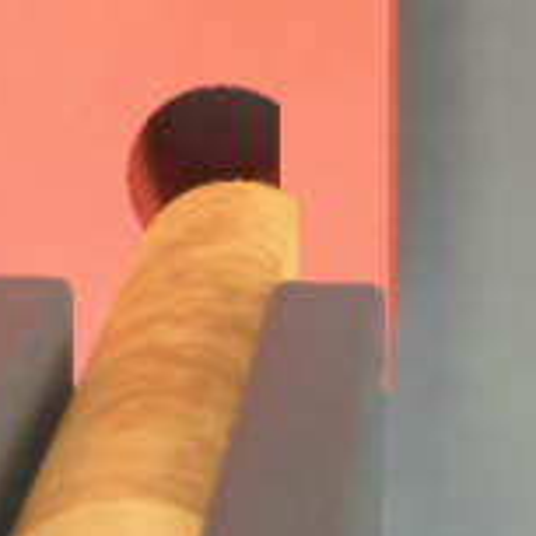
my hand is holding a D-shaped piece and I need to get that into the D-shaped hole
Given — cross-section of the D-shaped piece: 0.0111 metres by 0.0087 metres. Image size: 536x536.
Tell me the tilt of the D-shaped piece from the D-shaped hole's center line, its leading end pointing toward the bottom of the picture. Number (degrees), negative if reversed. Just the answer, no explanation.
0
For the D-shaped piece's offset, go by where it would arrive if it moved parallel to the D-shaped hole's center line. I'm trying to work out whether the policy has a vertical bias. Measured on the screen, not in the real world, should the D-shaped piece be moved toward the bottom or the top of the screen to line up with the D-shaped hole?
Bottom
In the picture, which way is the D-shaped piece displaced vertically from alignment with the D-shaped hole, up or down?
Up
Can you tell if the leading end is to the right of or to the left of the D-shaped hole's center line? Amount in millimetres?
right, 3 mm
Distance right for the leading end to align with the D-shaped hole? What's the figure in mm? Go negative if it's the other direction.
-3
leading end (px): [237, 283]
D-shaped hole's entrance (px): [222, 179]
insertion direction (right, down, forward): [0.02, -0.25, 0.97]
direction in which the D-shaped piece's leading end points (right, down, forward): [0.02, -0.25, 0.97]
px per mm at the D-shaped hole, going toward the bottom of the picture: 15.7
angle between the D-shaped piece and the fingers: 2 deg
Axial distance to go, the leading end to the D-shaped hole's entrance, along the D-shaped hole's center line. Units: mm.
Hard to tell from nearly end-on: roughly 17 to 36 mm. A look from the side would settle it.
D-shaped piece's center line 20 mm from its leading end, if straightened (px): [203, 397]
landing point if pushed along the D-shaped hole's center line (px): [271, 168]
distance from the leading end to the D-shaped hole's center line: 3 mm
